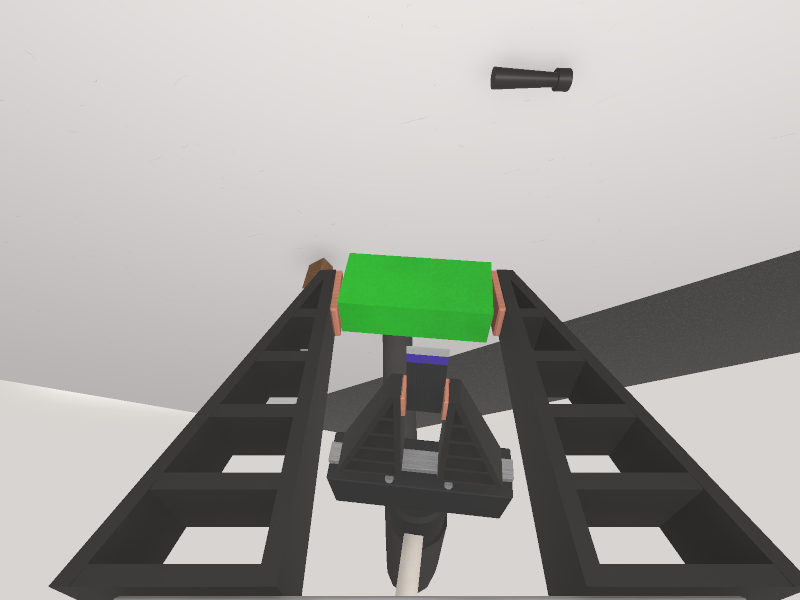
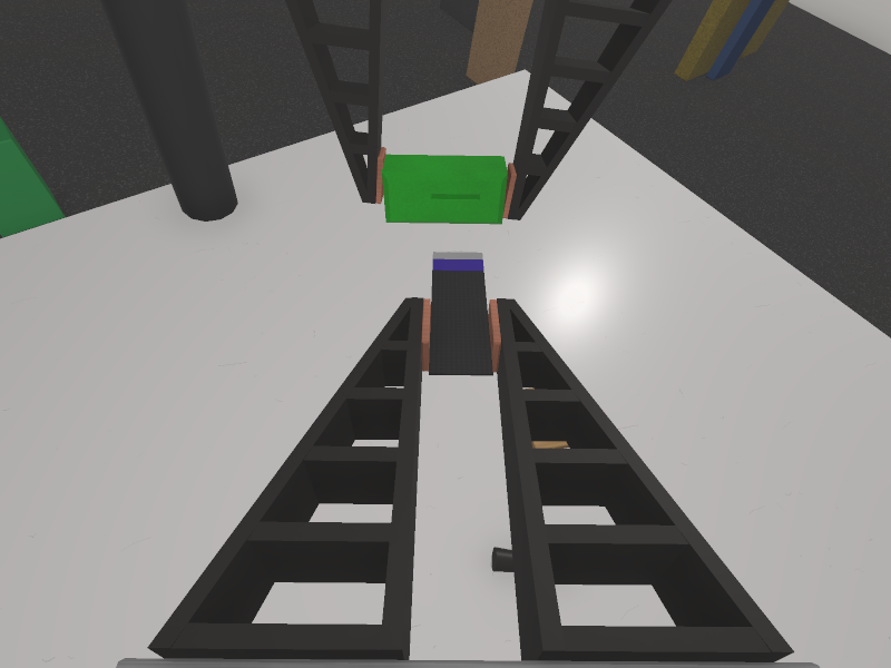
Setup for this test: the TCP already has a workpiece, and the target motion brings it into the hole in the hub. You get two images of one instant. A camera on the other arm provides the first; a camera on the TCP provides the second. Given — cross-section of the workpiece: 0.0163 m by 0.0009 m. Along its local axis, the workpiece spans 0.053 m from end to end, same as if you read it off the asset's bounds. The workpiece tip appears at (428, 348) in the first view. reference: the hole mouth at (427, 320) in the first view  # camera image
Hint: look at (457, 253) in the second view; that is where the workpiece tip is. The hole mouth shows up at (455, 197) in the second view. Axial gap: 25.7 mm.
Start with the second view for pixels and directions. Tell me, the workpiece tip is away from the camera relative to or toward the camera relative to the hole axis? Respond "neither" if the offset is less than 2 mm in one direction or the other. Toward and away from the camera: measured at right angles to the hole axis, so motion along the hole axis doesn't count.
away

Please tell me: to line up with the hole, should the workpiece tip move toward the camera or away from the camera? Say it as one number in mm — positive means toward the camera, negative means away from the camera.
+6.4

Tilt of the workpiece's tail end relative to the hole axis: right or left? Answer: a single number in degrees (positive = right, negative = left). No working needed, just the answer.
0.0

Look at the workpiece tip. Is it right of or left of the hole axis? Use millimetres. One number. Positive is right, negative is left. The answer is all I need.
+0.4

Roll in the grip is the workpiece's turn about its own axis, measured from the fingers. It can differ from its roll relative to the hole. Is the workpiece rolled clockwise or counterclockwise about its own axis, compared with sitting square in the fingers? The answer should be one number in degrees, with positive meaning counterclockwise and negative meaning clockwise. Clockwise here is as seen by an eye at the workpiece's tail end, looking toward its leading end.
0.0
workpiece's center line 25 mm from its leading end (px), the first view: (425, 381)
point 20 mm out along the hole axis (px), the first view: (425, 354)
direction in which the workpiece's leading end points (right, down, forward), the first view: [-0.01, -0.64, -0.77]
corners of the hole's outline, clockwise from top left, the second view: (431, 194), (479, 195), (479, 199), (431, 199)
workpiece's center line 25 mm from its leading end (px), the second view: (459, 302)
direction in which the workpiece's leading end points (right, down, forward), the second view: [0.00, -0.70, 0.71]
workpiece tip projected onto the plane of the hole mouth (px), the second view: (456, 213)
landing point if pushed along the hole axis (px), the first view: (431, 305)
